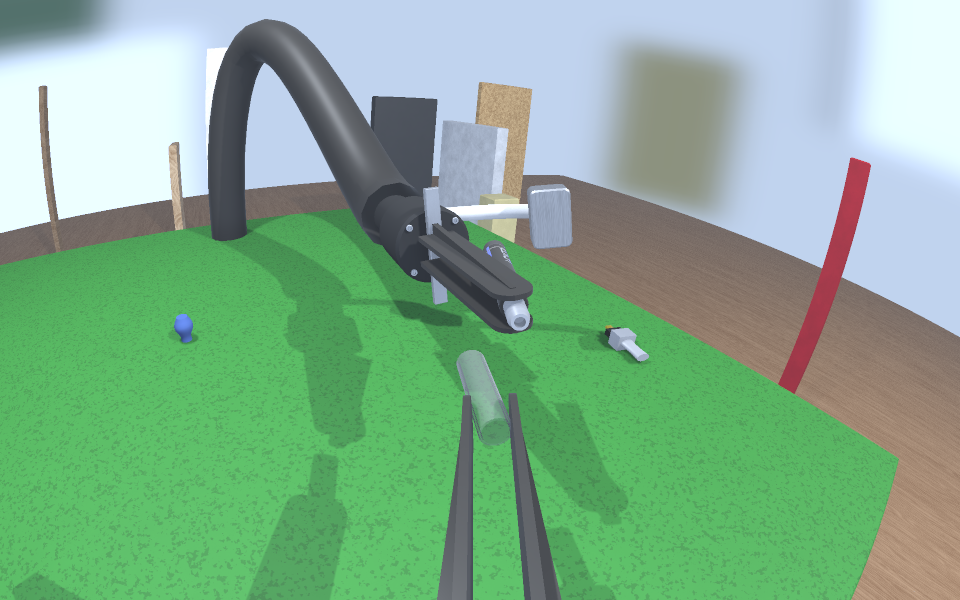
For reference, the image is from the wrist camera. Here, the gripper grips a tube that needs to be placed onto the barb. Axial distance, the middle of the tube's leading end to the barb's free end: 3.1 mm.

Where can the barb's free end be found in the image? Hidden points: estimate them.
(520, 322)
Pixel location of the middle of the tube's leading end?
(470, 362)
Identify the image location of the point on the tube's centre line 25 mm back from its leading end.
(481, 391)
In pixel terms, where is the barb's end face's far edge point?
(521, 330)
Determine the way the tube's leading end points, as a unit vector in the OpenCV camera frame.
[-0.20, -0.39, 0.90]
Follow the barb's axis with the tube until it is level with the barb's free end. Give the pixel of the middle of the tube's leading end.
(470, 358)
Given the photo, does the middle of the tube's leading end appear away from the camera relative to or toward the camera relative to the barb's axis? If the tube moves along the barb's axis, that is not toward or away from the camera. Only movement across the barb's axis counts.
Away
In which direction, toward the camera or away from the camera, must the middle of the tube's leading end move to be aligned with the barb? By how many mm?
Toward, 13.4 mm
